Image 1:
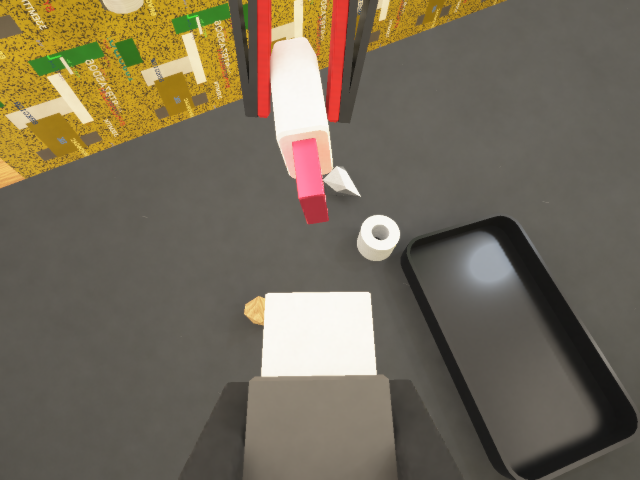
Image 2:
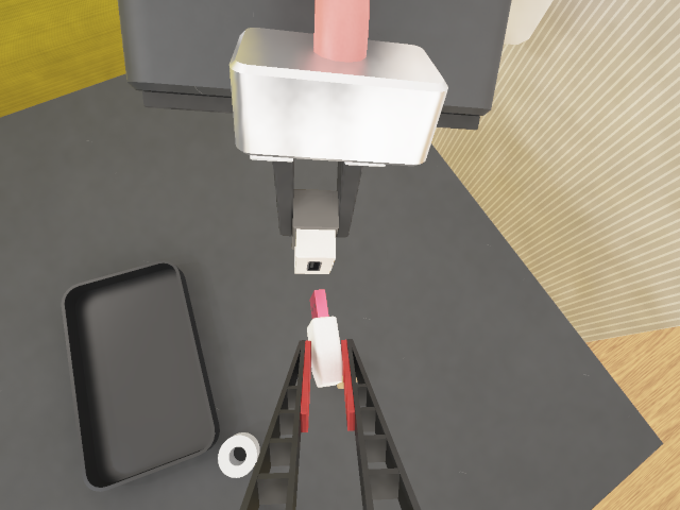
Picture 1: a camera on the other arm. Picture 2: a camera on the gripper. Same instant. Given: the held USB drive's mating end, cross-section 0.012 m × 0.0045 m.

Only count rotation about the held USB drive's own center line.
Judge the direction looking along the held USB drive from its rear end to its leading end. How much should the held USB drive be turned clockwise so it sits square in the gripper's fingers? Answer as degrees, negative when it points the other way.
-11
